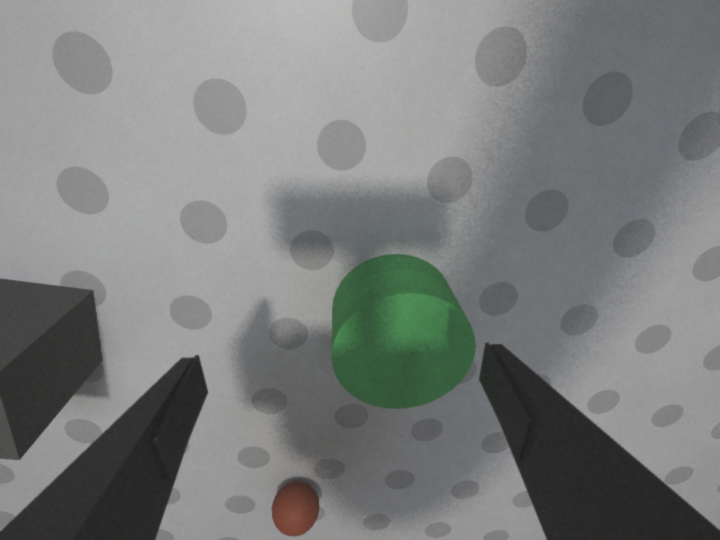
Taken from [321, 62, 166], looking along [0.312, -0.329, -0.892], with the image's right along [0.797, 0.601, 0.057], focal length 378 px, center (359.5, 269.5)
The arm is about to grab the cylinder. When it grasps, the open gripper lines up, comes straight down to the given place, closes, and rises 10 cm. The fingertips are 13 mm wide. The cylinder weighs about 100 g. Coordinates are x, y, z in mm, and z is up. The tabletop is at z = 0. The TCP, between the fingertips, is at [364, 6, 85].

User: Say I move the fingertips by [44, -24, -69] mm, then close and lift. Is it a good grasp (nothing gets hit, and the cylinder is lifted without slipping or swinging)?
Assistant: Yes.

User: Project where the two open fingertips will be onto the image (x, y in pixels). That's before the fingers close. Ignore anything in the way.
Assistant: [307, 345] and [460, 339]

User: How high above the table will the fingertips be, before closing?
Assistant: 16 mm
